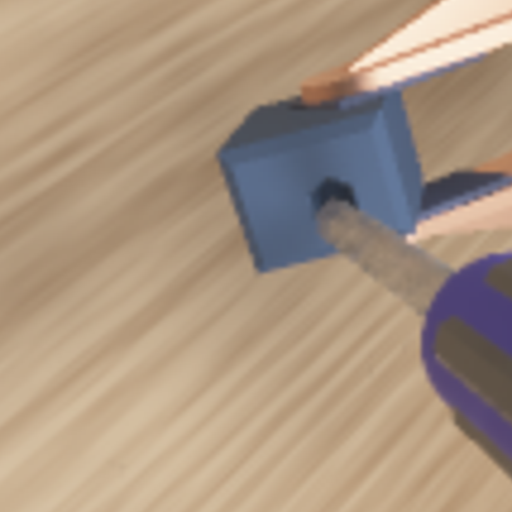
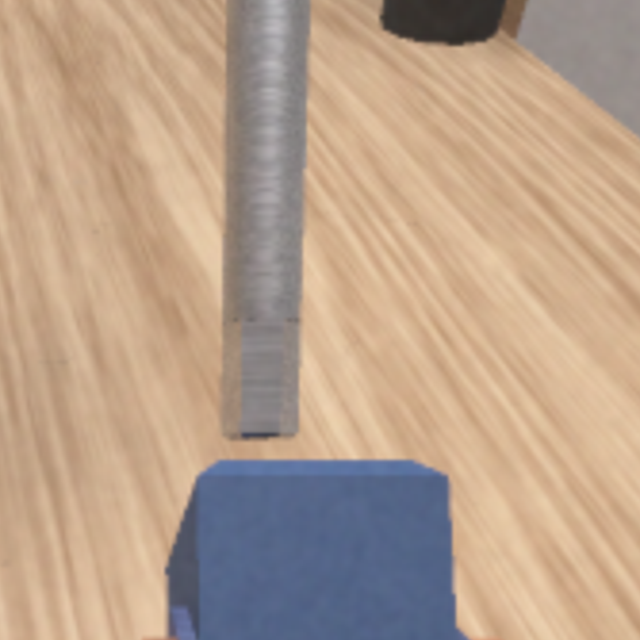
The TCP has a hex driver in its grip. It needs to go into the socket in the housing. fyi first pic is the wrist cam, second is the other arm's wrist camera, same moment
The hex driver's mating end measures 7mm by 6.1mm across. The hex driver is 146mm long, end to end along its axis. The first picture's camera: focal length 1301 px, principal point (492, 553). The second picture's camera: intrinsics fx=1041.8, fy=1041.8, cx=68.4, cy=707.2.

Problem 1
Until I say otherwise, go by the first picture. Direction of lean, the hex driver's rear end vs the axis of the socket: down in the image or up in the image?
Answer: Up
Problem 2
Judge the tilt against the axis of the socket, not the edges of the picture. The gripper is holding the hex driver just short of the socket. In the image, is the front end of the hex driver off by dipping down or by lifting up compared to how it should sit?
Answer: down
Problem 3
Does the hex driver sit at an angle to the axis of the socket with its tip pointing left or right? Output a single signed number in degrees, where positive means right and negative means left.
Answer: -19.3
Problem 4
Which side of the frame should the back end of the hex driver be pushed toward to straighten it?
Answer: Left
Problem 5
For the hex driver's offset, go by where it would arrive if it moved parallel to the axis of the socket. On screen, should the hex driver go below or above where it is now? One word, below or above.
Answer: above
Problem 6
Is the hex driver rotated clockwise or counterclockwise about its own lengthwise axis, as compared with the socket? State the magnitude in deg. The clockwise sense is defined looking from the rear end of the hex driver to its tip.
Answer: Clockwise, 8.3°
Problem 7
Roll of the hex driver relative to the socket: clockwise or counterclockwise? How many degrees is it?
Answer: Clockwise, 8.3°
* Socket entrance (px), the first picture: (333, 203)
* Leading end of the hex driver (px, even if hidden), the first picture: (335, 220)
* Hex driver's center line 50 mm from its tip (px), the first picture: (432, 288)
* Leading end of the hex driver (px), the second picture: (258, 438)
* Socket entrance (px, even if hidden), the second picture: (276, 496)
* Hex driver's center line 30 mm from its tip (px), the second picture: (266, 78)
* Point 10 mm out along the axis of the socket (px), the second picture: (273, 392)
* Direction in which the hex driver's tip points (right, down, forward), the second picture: [0.02, 0.98, 0.21]
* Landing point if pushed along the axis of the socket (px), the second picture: (260, 494)
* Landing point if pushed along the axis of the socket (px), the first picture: (338, 211)
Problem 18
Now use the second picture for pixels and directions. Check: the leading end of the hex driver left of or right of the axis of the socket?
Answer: Left
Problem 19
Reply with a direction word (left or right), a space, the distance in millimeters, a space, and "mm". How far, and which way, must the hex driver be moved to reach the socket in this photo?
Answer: right 1.4 mm
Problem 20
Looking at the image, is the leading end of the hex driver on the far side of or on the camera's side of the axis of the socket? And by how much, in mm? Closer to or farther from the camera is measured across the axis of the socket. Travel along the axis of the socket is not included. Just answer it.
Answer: Camera's side, 0.7 mm
